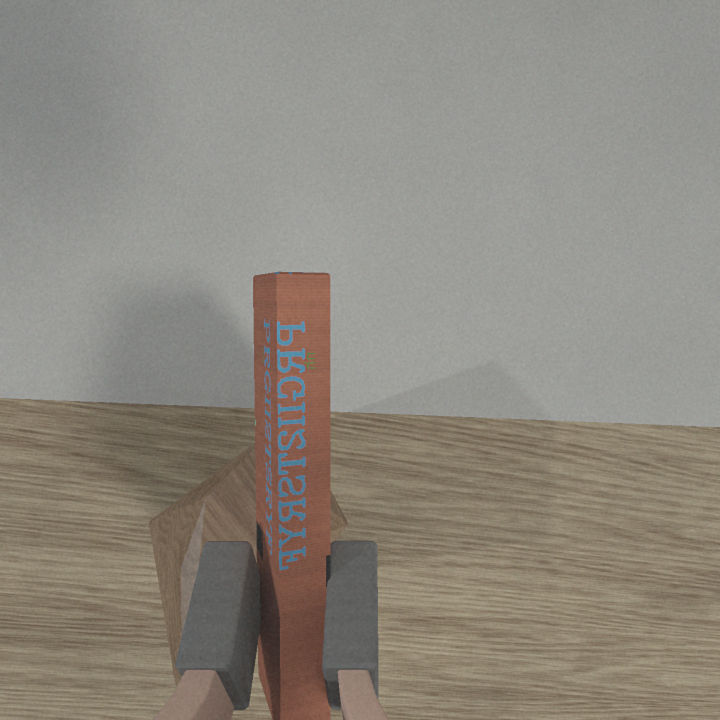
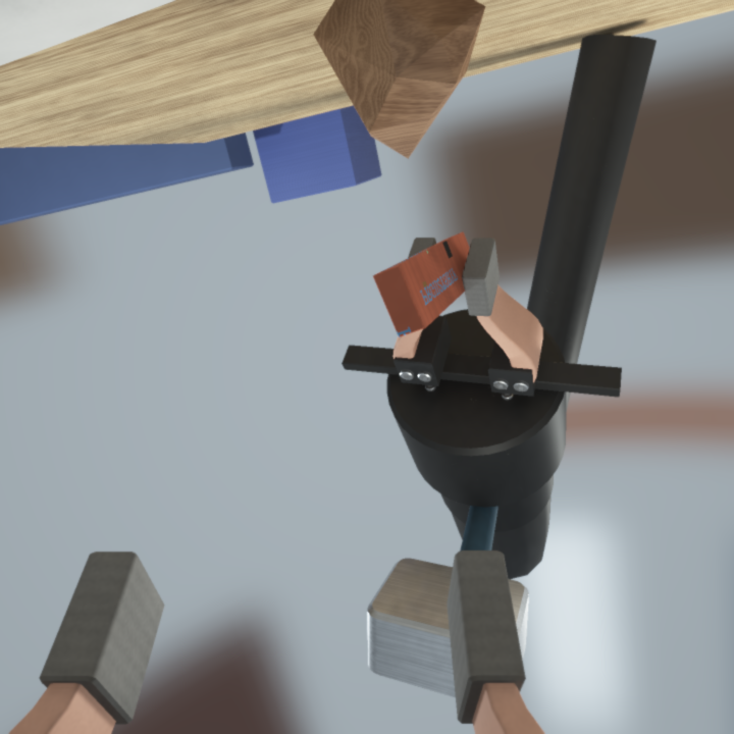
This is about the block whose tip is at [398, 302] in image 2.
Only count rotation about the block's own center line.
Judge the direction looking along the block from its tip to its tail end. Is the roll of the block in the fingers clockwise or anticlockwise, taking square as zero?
Anticlockwise

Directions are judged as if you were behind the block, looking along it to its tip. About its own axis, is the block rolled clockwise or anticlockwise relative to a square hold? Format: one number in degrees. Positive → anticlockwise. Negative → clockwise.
-23
